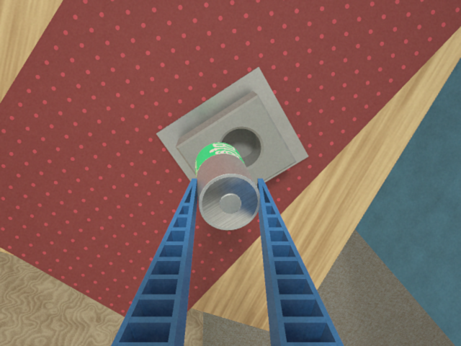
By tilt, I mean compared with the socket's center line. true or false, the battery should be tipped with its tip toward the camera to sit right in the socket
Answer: false
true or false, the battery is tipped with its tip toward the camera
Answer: true
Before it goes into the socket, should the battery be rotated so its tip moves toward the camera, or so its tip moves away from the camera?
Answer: It should be rotated so its tip moves away from the camera.
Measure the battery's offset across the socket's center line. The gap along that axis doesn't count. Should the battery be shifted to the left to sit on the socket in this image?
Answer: No
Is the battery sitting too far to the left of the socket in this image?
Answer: Yes
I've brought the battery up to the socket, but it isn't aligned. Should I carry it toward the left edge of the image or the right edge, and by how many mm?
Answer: The right edge, 19 mm
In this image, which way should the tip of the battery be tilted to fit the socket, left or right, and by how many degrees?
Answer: Right, 4 degrees
